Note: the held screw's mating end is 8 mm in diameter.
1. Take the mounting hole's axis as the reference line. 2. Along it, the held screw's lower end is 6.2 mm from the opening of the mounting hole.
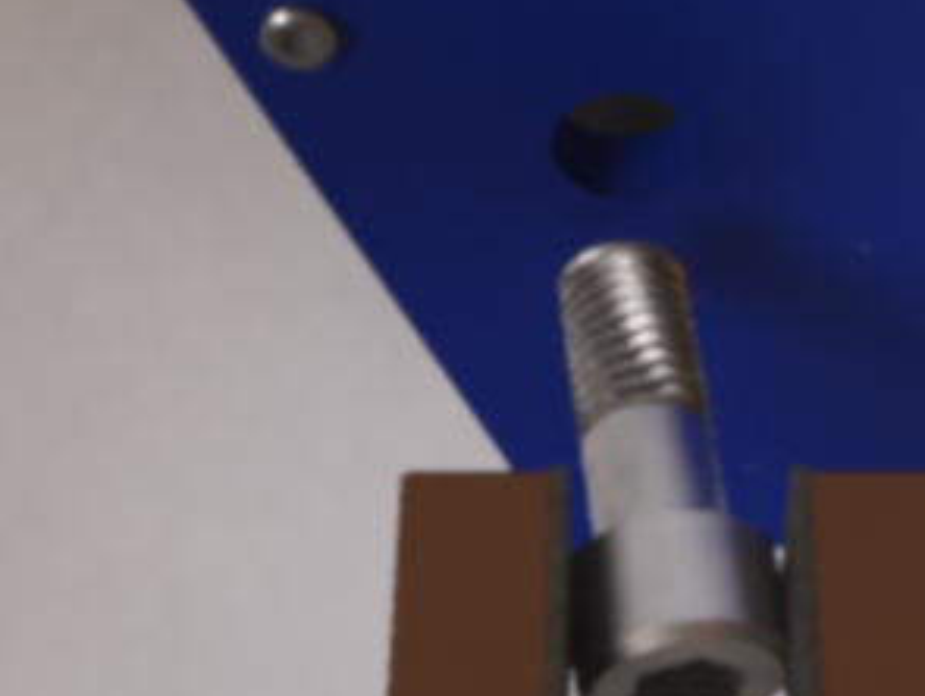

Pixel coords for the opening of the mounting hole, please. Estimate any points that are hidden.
(623, 146)
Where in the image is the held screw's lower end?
(620, 278)
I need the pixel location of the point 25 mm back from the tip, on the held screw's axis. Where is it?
(677, 626)
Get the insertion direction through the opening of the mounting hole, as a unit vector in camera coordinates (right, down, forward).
[0.00, -0.77, 0.63]
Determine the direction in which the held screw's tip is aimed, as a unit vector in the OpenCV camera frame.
[-0.13, -0.82, 0.56]
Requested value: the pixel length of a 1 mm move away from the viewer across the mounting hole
11.9
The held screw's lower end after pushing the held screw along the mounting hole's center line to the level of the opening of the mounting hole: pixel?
(620, 208)
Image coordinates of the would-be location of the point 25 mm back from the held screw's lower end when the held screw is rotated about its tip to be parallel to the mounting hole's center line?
(619, 607)
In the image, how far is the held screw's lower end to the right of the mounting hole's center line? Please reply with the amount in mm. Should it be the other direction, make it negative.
-0.1
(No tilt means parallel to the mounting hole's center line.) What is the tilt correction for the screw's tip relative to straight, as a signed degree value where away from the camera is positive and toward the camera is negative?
+5.0°
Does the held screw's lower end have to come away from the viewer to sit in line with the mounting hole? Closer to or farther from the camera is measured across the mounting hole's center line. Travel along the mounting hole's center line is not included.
no
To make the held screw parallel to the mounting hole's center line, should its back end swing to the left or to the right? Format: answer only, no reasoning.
left
